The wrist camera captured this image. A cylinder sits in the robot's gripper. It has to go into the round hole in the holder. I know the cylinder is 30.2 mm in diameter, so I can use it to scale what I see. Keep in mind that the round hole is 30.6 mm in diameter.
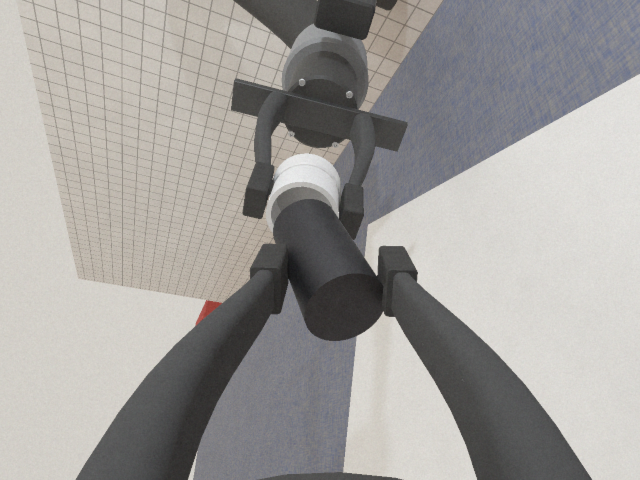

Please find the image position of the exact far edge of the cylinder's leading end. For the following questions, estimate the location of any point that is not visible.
(301, 256)
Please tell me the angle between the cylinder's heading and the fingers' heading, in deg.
24°
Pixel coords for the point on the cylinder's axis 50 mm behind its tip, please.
(340, 297)
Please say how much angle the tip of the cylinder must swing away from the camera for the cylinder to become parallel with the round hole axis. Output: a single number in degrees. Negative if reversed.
1
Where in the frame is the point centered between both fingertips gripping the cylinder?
(332, 265)
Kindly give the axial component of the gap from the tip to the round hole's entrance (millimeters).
15 mm
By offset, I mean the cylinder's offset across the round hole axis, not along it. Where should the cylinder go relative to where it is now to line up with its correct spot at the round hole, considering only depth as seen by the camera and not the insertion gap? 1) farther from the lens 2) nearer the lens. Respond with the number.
1
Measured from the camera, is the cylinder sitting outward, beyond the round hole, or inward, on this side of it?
Inward
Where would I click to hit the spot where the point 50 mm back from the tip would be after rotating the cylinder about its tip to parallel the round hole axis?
(297, 293)
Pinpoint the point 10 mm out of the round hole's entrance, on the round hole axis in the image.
(300, 225)
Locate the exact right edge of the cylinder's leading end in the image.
(336, 228)
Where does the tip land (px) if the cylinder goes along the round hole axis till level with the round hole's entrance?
(307, 214)
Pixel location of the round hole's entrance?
(302, 216)
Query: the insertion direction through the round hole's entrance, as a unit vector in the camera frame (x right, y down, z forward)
[0.03, -0.48, 0.88]
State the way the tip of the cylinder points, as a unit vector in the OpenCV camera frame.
[-0.28, -0.52, 0.81]
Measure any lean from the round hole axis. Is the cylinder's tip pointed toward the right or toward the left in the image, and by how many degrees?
Toward the left, 18°
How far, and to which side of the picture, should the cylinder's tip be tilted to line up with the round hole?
18° to the right
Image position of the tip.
(305, 228)
